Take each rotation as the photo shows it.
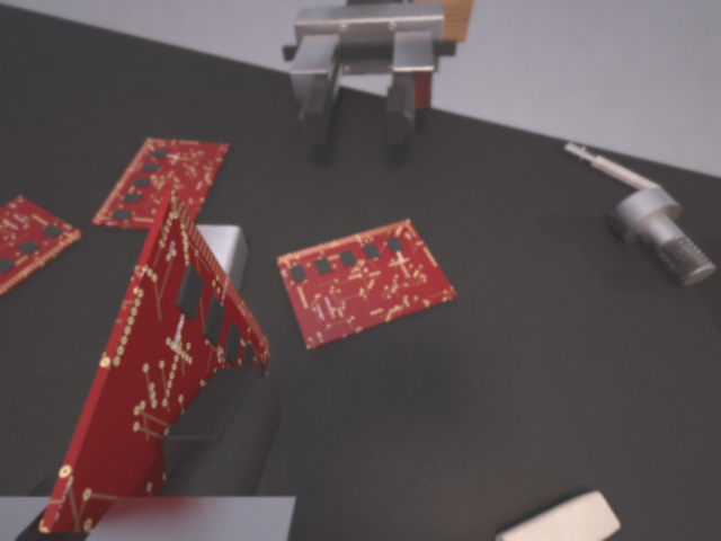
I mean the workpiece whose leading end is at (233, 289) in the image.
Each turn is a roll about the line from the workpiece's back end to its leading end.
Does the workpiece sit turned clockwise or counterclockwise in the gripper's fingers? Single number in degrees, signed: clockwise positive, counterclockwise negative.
-3

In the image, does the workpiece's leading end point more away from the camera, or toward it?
Away

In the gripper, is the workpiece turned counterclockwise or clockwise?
Counterclockwise
